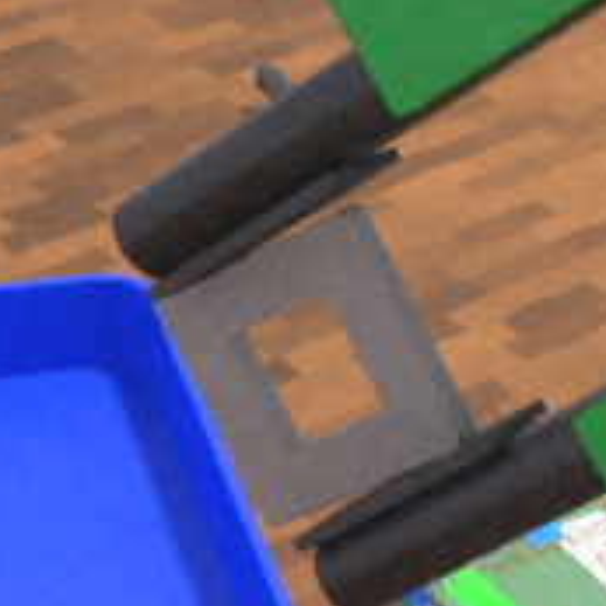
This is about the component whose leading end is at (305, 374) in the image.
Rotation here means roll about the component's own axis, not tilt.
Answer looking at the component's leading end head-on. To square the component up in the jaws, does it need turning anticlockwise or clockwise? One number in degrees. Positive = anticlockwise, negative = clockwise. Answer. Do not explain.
+4
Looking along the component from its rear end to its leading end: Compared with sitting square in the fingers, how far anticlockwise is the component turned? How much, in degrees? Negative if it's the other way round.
+4
